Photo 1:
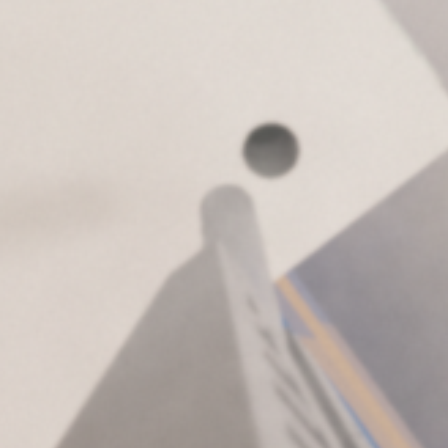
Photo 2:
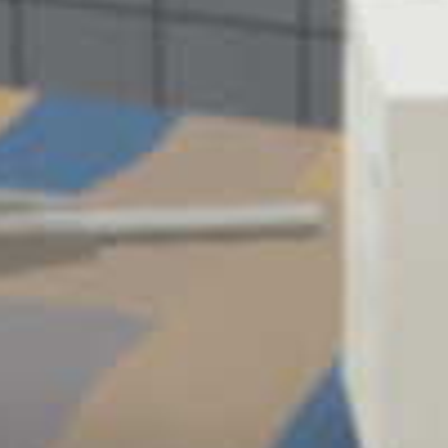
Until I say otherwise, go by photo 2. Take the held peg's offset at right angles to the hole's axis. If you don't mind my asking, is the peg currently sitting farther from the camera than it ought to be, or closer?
farther
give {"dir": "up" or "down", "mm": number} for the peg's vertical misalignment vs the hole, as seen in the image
{"dir": "down", "mm": 6.4}
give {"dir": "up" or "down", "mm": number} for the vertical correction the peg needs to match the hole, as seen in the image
{"dir": "up", "mm": 6.4}
